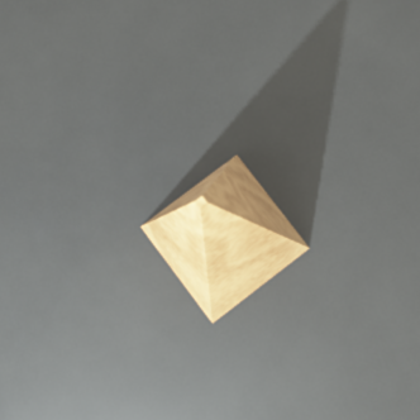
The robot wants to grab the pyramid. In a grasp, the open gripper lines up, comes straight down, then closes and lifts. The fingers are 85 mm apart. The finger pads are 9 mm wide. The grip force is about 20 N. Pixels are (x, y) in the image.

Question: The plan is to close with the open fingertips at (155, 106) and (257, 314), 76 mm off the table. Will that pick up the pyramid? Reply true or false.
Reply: true
